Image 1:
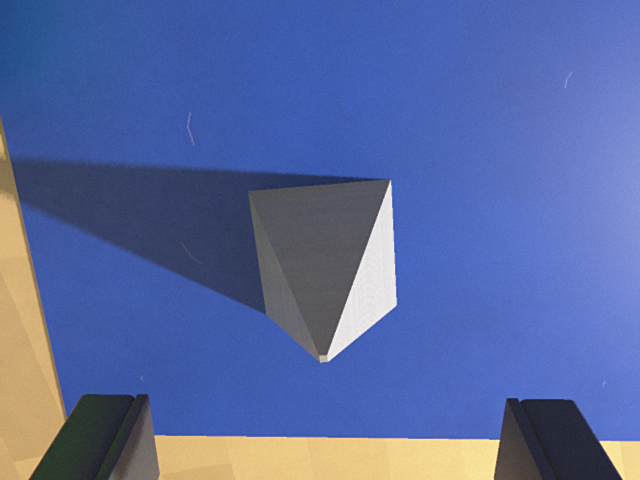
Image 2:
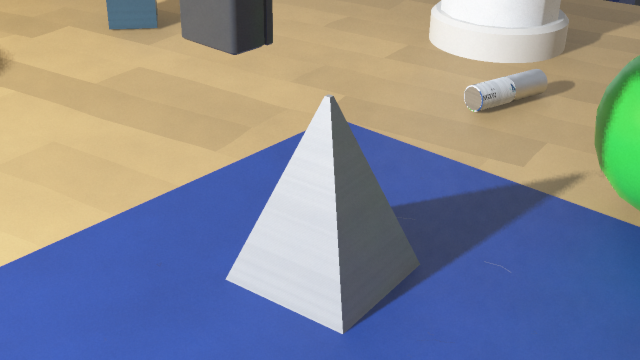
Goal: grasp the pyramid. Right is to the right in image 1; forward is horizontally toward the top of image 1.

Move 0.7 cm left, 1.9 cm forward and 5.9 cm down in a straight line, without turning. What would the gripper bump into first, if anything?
Nothing
